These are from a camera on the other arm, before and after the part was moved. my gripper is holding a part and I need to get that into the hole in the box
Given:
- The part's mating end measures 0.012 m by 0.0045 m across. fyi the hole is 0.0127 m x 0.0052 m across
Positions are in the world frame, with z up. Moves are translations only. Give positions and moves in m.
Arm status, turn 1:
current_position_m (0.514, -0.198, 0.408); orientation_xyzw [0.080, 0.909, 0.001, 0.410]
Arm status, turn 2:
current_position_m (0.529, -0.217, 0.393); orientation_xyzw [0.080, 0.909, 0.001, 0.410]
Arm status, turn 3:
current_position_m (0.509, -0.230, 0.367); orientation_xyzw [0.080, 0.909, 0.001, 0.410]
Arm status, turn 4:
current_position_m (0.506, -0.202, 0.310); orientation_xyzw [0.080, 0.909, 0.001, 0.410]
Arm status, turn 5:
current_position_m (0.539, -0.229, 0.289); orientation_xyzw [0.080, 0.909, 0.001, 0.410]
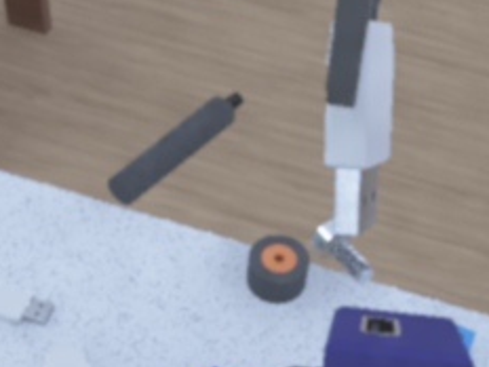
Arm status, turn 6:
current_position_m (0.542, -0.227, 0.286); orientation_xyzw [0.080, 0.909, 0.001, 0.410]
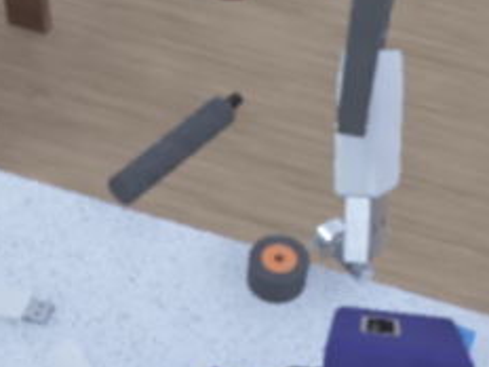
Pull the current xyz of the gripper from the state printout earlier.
(0.542, -0.227, 0.286)
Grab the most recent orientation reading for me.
[0.080, 0.909, 0.001, 0.410]
